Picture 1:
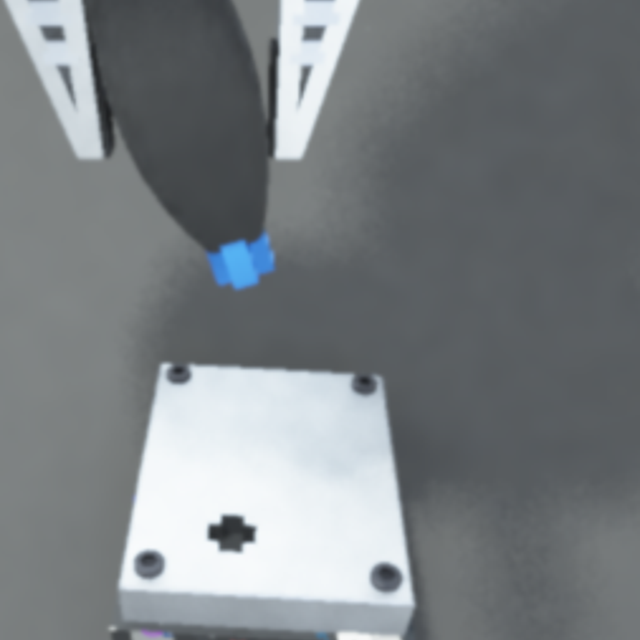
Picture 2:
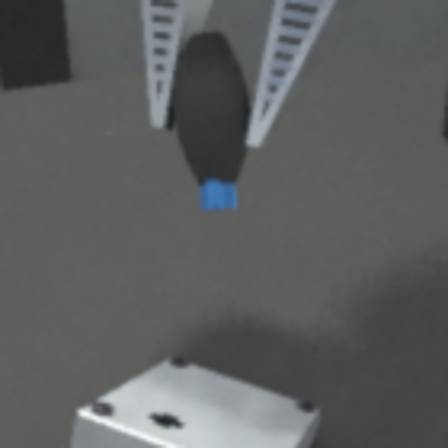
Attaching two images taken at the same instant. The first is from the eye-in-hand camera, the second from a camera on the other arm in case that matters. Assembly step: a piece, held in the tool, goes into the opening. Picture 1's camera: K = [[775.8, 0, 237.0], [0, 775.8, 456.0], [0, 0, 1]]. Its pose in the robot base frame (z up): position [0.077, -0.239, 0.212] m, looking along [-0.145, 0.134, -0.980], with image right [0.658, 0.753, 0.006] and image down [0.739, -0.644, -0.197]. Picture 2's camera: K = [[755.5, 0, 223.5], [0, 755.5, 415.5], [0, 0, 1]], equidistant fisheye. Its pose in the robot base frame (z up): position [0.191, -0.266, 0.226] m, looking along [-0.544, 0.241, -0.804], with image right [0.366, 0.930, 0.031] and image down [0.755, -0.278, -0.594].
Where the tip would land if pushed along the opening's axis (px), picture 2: [166, 421]
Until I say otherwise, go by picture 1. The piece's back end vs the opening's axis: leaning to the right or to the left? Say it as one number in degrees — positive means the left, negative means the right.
19.2
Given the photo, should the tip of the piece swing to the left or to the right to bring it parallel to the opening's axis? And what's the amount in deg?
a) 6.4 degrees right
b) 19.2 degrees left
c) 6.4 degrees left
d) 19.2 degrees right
b
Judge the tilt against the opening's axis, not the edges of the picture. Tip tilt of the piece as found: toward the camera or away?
As found, the tip is tilted 2.5° toward the camera.
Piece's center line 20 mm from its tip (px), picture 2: [214, 137]
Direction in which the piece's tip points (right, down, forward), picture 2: [0.06, 0.97, 0.23]
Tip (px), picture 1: [246, 272]
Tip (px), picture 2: [219, 208]
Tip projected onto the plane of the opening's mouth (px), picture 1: [233, 534]
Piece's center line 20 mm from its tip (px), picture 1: [205, 150]
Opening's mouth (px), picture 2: [166, 420]
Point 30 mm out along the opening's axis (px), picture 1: [236, 431]
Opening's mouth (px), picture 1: [231, 533]
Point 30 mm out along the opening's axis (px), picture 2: [189, 326]
